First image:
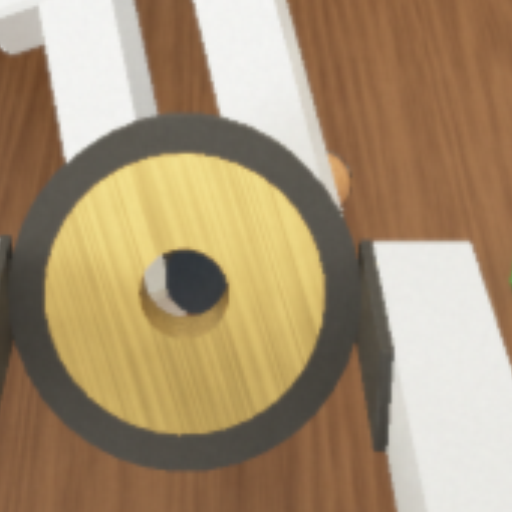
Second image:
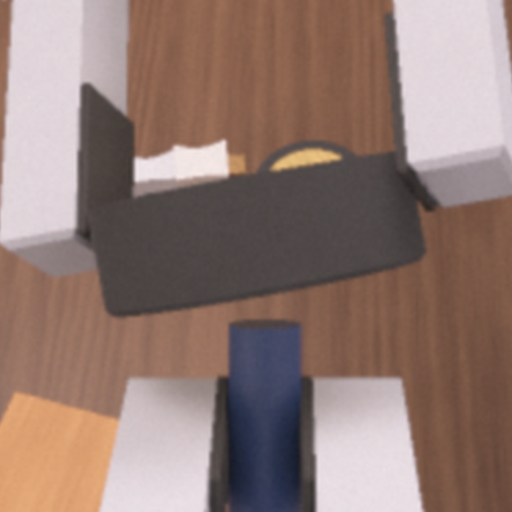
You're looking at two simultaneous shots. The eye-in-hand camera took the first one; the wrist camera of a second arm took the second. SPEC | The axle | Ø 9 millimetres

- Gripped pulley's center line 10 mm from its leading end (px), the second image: (252, 206)

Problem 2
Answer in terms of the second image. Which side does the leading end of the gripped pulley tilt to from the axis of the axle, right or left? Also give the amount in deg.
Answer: Right, 10 degrees

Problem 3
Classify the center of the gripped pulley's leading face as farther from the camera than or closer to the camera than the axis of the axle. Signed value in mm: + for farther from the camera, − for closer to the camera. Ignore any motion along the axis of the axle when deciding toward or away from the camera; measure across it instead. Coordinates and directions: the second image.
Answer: -1
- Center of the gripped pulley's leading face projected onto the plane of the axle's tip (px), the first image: (194, 269)
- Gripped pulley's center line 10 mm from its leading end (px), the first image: (184, 289)
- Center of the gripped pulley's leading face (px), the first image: (186, 275)
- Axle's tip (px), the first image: (200, 279)
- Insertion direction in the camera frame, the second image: [0.00, 1.00, 0.04]
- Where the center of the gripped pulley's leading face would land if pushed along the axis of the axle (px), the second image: (267, 325)
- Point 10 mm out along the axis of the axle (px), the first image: (183, 293)

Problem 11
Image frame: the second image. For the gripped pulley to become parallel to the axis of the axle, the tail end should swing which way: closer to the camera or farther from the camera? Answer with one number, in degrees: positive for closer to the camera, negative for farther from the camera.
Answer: 4

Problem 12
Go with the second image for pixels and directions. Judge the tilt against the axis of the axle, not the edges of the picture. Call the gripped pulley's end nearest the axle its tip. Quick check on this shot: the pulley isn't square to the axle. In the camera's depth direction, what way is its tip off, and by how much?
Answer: Toward the camera, 4°
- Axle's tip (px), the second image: (264, 324)
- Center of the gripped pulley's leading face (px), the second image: (267, 286)
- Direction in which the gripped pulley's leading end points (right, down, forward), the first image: [0.02, 0.02, 1.00]
